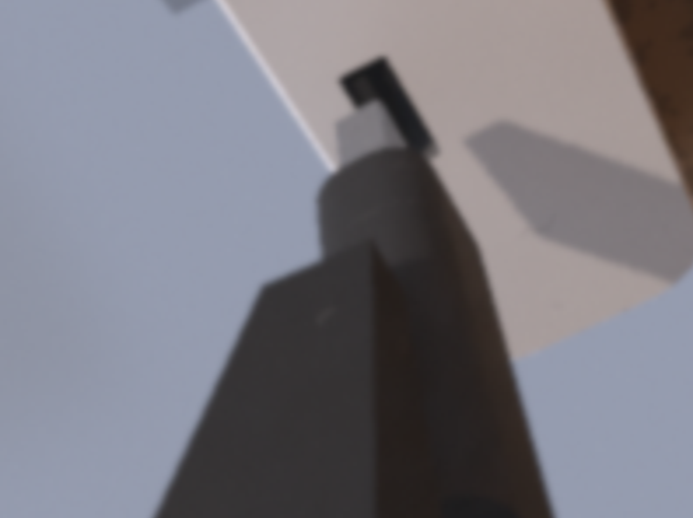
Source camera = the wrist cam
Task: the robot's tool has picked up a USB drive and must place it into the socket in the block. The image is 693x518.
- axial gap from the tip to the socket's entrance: 6.5 mm
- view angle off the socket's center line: 33°
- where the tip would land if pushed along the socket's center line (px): [377, 124]
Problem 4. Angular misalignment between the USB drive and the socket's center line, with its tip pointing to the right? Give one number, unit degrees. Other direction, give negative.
+1
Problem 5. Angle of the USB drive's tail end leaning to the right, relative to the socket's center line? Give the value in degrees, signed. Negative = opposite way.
-1
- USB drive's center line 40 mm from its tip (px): [441, 445]
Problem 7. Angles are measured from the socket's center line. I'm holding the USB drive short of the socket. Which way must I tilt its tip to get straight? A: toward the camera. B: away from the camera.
A
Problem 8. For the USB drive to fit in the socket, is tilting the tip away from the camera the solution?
No
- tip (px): [387, 163]
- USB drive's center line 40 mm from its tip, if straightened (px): [466, 488]
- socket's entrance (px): [391, 117]
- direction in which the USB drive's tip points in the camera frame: [-0.10, -0.59, 0.80]
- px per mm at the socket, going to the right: 10.7
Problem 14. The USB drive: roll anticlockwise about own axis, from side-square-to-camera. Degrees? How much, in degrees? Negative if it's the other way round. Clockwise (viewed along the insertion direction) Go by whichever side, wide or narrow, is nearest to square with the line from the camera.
+18
